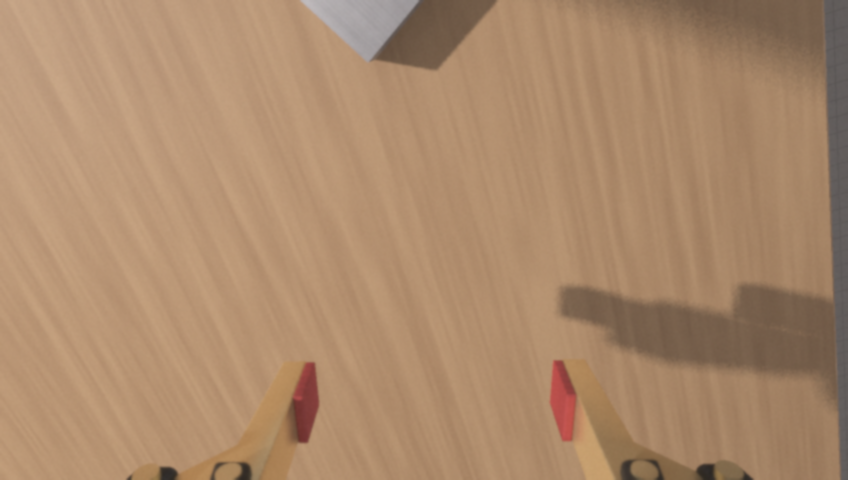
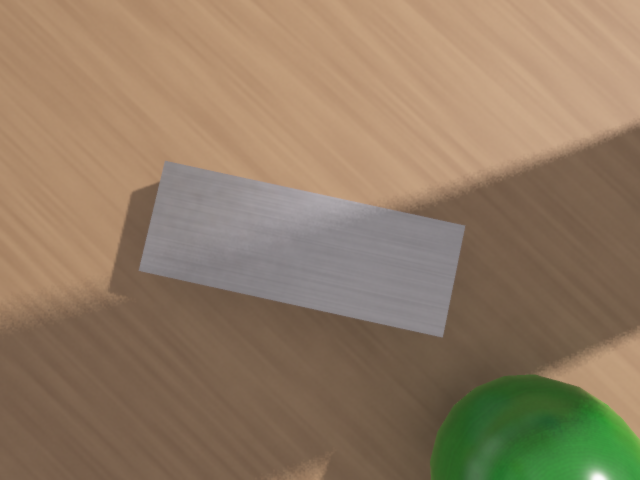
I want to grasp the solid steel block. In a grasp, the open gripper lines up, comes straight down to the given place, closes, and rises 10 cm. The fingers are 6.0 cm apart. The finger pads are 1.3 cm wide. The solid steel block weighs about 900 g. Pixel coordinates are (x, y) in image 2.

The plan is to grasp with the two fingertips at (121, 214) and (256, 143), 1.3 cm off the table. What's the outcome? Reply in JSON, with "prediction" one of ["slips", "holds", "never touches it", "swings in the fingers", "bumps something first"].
{"prediction": "slips"}
